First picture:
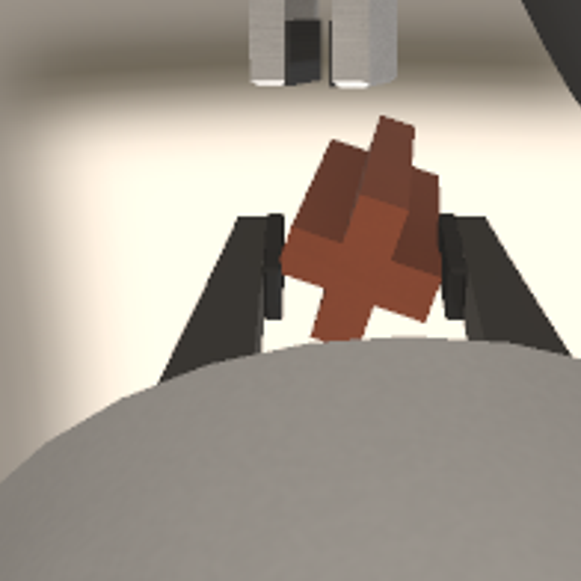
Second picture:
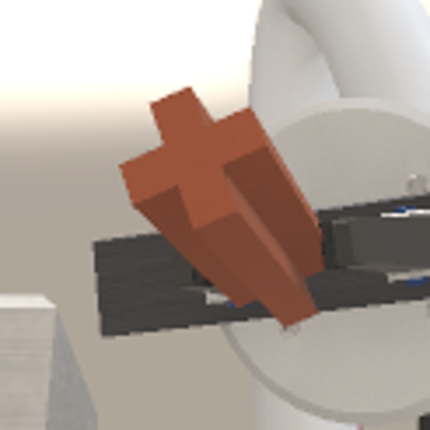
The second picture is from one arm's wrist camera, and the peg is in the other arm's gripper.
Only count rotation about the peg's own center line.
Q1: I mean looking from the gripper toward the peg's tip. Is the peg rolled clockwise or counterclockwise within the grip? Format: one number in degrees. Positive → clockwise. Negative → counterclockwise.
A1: 18

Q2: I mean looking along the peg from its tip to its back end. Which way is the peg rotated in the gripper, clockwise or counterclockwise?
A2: counterclockwise

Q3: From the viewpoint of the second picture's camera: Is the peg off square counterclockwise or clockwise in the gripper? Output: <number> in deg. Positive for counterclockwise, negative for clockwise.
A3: 18

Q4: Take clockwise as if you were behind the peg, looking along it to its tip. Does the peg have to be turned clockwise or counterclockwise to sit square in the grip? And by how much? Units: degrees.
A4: 18° counterclockwise
